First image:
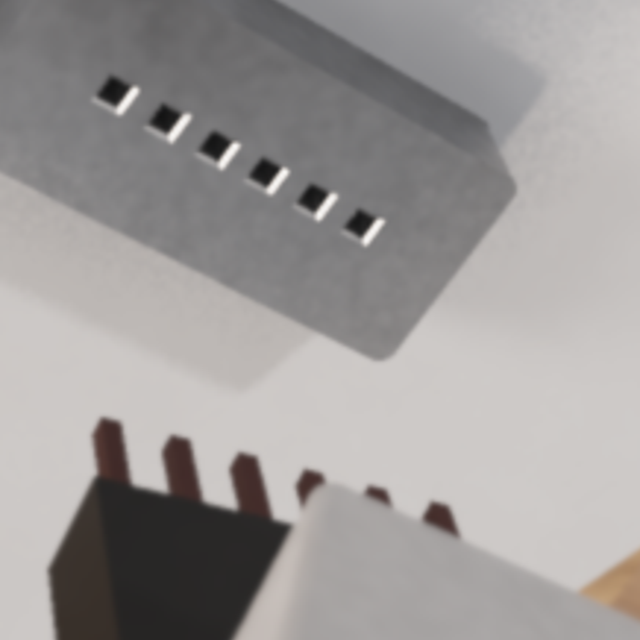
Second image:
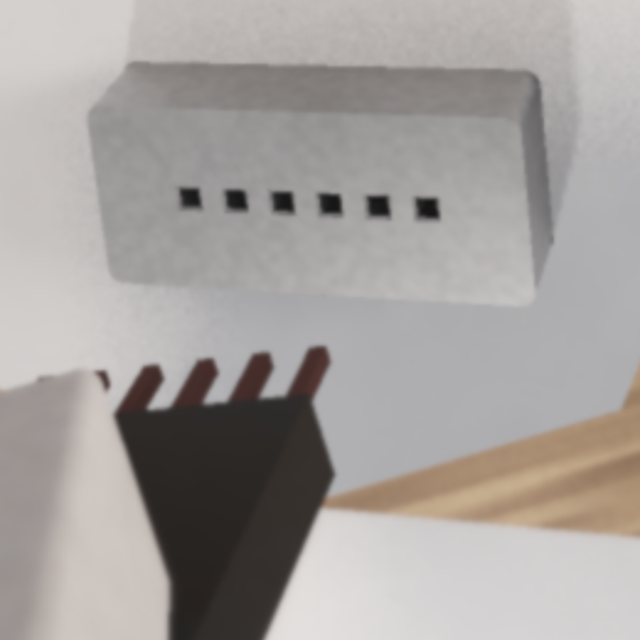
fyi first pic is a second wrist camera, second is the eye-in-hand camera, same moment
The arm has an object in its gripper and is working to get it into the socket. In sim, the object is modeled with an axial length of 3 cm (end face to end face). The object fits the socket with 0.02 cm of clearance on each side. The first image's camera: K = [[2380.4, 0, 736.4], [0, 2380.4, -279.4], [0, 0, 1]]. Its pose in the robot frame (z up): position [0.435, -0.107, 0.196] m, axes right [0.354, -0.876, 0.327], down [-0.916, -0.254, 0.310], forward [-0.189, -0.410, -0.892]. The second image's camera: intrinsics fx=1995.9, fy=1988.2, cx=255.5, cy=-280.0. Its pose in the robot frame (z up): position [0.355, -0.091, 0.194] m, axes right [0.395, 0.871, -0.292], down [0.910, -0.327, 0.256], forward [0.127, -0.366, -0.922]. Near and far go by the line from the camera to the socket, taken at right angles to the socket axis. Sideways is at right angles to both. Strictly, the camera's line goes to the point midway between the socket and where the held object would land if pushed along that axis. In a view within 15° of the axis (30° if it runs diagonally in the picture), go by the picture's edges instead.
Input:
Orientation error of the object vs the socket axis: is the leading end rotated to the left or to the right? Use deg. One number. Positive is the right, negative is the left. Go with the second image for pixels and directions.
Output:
0
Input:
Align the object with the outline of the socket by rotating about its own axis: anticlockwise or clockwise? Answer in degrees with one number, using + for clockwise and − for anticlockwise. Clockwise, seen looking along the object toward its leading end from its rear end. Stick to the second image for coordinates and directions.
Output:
11
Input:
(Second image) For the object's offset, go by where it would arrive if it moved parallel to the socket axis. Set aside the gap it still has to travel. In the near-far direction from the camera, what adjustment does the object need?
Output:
Move it farther from the camera.
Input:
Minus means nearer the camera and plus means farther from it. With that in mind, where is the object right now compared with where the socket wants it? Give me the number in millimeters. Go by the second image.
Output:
-2.0 mm
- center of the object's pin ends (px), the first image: [276, 471]
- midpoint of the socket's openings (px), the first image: [241, 162]
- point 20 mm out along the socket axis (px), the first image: [323, 436]
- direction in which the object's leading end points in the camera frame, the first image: [-0.33, -0.31, 0.89]
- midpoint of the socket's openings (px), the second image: [305, 204]
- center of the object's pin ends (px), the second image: [181, 369]
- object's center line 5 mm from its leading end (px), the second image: [140, 438]
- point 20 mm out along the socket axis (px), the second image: [177, 431]
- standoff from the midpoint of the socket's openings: 19.0 mm
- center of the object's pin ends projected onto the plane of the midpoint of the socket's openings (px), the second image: [302, 162]
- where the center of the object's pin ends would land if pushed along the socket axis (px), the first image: [206, 204]
